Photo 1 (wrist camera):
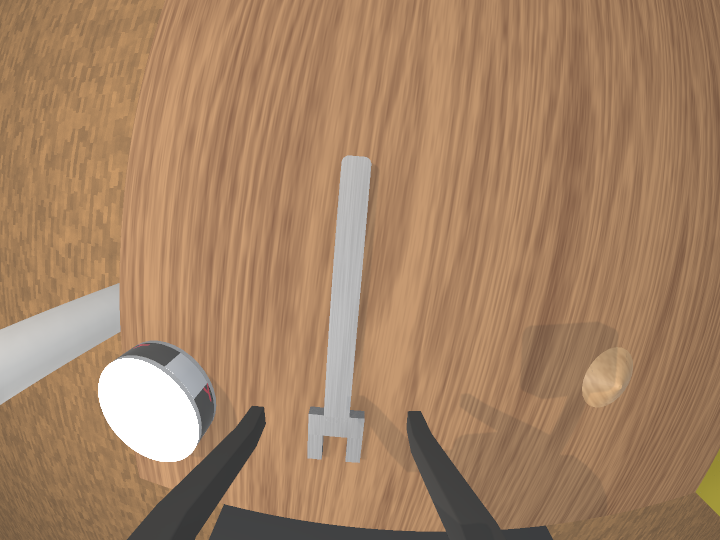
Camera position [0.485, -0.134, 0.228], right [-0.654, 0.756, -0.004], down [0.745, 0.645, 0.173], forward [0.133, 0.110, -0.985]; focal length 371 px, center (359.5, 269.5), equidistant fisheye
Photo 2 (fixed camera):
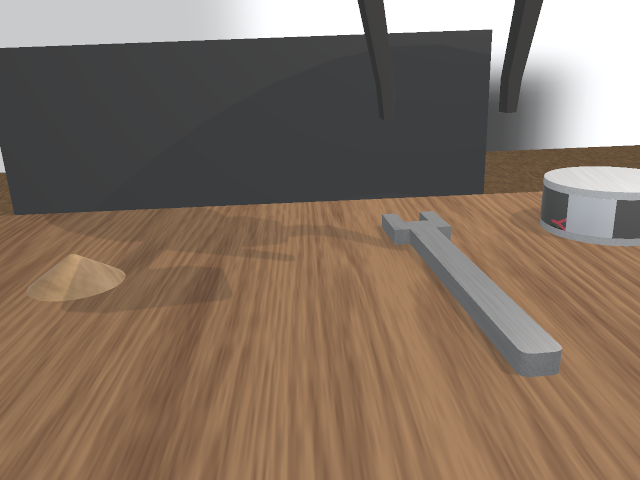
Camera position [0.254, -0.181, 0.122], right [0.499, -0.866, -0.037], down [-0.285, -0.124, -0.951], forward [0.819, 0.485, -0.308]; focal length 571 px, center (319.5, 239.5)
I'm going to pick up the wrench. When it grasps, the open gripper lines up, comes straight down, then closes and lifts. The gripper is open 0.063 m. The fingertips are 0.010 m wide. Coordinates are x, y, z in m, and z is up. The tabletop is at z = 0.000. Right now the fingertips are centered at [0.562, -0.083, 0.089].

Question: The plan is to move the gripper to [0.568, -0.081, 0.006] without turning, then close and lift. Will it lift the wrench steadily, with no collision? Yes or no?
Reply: Yes

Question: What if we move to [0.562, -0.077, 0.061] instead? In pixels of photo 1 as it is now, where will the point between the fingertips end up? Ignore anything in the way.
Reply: [348, 398]

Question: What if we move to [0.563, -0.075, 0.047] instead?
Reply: [350, 388]

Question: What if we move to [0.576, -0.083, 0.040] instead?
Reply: [324, 389]

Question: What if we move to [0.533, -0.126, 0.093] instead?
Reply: [295, 315]
